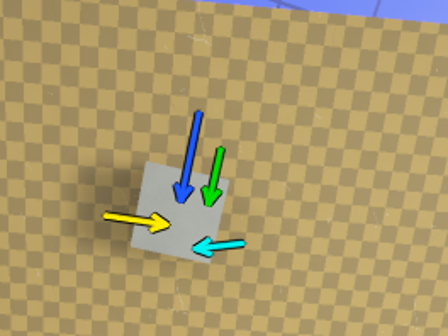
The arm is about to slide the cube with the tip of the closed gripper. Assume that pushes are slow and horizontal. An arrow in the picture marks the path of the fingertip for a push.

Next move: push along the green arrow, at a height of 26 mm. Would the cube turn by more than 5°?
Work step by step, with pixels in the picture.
The push goes from (220, 149) to (208, 203).
In the picture, it goes mostly down.
The center of mass is at (177, 212).
The push's line passes right of the center of mass.
Pushing down, right of the center of mass, turns it clockwise.
Answer: Yes
